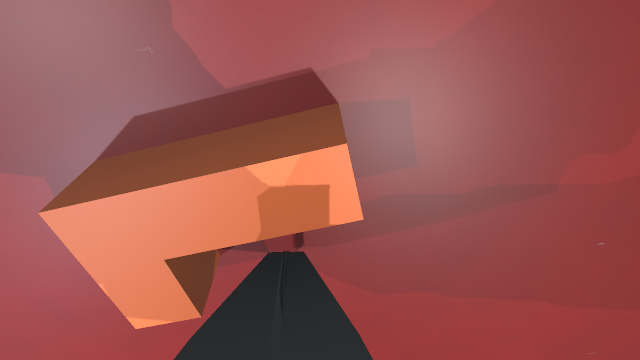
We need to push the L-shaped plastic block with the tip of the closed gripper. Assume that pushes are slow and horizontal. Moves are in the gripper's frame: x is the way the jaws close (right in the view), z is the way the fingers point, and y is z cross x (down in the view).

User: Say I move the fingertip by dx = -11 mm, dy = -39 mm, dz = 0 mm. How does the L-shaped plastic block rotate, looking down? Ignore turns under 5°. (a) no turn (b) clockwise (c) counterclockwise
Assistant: c

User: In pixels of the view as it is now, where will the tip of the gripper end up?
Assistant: [243, 169]

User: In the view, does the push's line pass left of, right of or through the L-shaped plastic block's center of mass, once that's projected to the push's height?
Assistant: Right of it

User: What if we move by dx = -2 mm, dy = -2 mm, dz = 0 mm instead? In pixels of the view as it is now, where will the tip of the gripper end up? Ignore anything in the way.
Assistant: [280, 261]

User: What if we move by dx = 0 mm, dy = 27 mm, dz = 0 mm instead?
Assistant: [291, 314]
